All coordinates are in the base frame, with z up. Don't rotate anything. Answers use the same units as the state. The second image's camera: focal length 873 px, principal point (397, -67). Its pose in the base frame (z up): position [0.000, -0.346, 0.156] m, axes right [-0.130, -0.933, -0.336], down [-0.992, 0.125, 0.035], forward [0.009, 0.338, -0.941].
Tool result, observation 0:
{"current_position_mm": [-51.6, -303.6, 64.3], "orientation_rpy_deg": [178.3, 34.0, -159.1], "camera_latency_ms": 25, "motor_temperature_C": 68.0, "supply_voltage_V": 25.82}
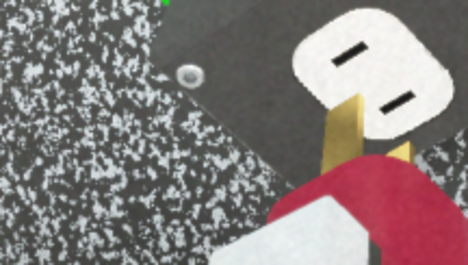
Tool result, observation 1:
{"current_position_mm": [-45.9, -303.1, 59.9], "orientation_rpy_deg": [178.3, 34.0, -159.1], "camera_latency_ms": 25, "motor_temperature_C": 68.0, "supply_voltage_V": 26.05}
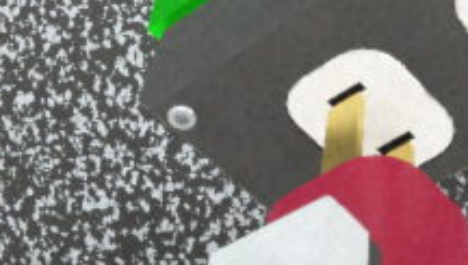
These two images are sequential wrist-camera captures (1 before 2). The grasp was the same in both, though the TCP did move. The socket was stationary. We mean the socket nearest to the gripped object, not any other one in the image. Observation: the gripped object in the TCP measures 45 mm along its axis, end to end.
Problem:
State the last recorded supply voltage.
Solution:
26.05 V
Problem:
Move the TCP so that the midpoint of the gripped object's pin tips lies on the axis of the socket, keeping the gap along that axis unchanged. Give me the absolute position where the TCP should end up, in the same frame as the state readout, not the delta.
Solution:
[-45.9, -303.0, 59.9]
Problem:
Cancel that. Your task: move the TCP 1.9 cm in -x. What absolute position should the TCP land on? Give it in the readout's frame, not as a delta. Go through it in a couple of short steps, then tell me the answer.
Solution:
Now at [-45.9, -303.1, 59.9]
Move by [-19.0, 0.0, 0.0]
x: -45.9 - 19.0 = -64.9
y: -303.1 + 0.0 = -303.1
z: 59.9 + 0.0 = 59.9
Answer: [-64.9, -303.1, 59.9]
